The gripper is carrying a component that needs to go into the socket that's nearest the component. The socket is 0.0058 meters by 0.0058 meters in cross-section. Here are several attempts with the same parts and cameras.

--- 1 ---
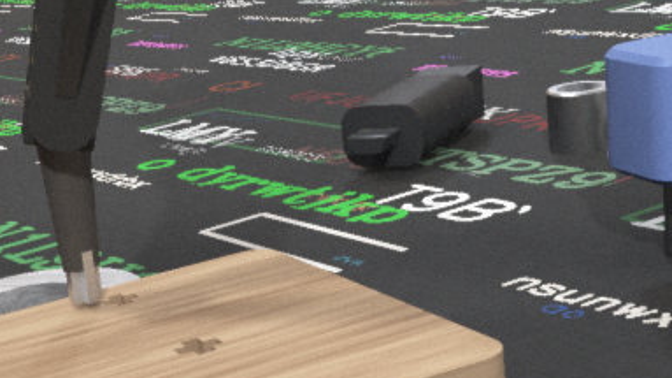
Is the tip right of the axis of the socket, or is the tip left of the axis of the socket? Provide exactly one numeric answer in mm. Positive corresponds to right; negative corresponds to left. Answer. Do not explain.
-5.3
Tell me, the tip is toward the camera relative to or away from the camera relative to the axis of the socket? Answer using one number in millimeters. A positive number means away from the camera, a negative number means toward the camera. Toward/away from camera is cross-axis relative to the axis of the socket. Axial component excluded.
-0.9
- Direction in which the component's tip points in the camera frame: [0.13, 0.92, 0.38]

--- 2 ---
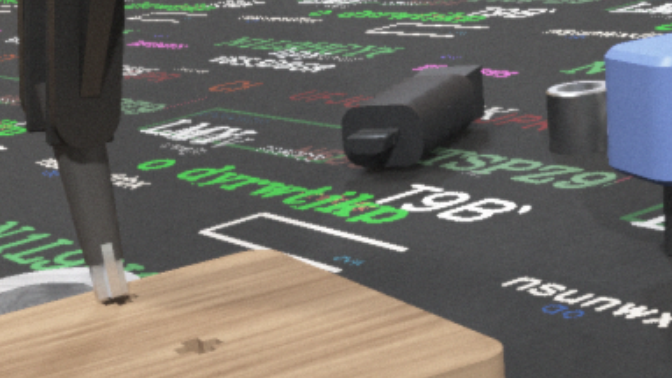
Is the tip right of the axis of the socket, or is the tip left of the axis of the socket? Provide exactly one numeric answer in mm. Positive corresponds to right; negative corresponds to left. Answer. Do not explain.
-1.2
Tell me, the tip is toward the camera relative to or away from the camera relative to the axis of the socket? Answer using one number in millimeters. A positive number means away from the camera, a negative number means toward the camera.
-0.4
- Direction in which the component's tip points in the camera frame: [0.21, 0.96, 0.19]

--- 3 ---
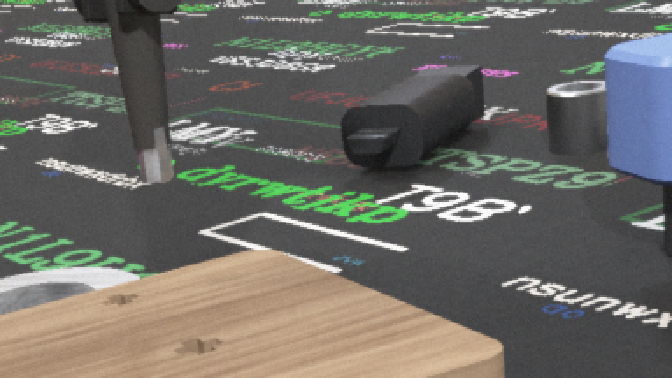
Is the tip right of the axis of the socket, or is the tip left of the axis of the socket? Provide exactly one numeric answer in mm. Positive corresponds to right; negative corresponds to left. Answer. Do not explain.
+8.9
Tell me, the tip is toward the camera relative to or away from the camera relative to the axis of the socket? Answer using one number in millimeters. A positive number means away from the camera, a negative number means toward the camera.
+4.6
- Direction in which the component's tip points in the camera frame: [0.15, 0.93, 0.34]

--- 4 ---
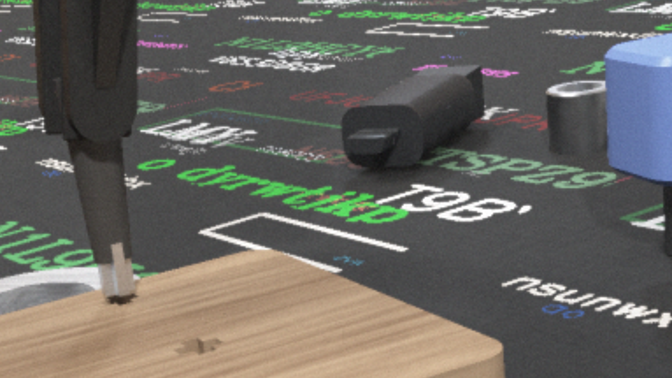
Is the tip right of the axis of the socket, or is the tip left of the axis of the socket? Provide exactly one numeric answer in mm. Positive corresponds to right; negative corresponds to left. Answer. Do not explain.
0.0
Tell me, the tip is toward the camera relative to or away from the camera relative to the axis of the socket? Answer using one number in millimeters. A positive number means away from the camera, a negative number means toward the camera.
0.0
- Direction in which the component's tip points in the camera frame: [0.15, 0.93, 0.34]
